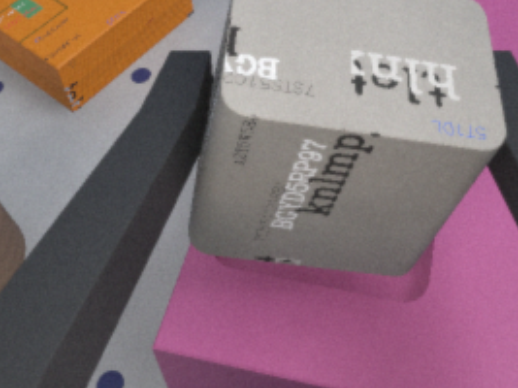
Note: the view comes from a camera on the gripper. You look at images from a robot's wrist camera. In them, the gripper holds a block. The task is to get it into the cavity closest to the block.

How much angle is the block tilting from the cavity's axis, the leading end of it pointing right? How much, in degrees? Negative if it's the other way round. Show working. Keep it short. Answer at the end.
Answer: Leading end at (305, 189)
50 mm back along its center line: (357, 68)
If it were straight, that would be at (296, 52)
The difference has a component of 59.8 px right
At about 4.95 px/mm, that's 59.8 / 4.95 = 12.1 mm
Its upper end leans asin(12.1 / 50) = 14° that way, so its leading end points left
Answer: -14
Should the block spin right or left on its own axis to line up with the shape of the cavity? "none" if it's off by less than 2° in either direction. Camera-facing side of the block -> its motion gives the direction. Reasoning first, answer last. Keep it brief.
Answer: Across its leading end, its midline runs from (195, 174) to (411, 202)
Matched to the cavity, that would run from (201, 155) to (410, 223)
So it's rolled about 12° right
Answer: Left
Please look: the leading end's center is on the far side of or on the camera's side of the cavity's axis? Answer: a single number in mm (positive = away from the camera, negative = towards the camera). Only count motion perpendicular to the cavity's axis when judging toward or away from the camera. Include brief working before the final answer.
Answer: Leading end at (305, 189), cavity at (330, 211)
Gap along the axis ≈ 18.9 mm
Pushed straight in, it lands at (308, 229)
Its miss has a component of 16.1 px towards the camera
Scale that way ≈ 3.47 px/mm
Offset = 16.1 / 3.47 = 4.6 mm
Answer: -4.6
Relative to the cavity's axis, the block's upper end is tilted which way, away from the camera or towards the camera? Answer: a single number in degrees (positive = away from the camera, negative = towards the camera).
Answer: -4
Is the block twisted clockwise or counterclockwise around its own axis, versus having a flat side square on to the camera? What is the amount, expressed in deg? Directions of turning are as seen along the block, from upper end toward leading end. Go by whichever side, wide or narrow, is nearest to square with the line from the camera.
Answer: 19° counterclockwise
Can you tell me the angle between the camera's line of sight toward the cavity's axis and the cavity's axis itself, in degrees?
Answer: 31
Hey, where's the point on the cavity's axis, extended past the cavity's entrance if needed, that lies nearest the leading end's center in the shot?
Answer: (328, 171)
